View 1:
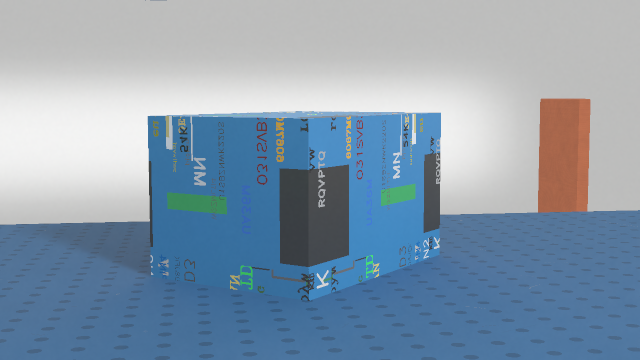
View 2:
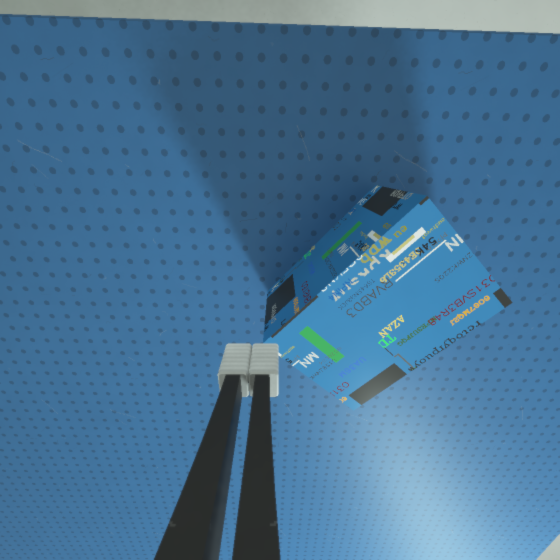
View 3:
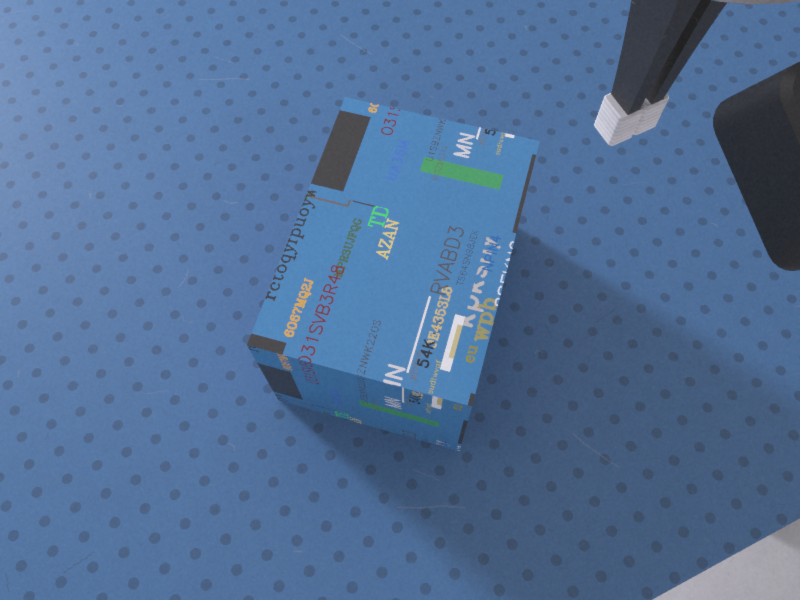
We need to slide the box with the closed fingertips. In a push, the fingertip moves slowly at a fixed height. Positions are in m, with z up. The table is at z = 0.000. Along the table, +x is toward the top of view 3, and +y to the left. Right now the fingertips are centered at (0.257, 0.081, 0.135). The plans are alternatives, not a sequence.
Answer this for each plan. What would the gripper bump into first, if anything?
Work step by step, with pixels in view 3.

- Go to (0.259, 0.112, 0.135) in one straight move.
Path of the gripper's tip: (624, 125) to (536, 122)
Height above the table: 0.135 m to 0.135 m
Nothing is in the way.
Answer: Nothing

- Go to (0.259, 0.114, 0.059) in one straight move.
Path of the gripper's tip: (624, 125) to (505, 227)
Height above the table: 0.135 m to 0.059 m
After 0.063 m, a finger hits the box at (520, 199).
Answer: The box

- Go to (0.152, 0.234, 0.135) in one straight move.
Path of the gripper's tip: (624, 125) to (153, 417)
Height above the table: 0.135 m to 0.135 m
Nothing is in the way.
Answer: Nothing

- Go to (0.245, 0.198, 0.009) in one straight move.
Path of the gripper's tip: (624, 125) to (329, 302)
Height above the table: 0.135 m to 0.009 m
After 0.080 m, a finger hits the box at (468, 231).
Answer: The box

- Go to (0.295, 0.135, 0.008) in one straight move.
Path of the gripper's tip: (624, 125) to (450, 216)
Height above the table: 0.135 m to 0.008 m
After 0.066 m, a finger hits the box at (518, 168).
Answer: The box
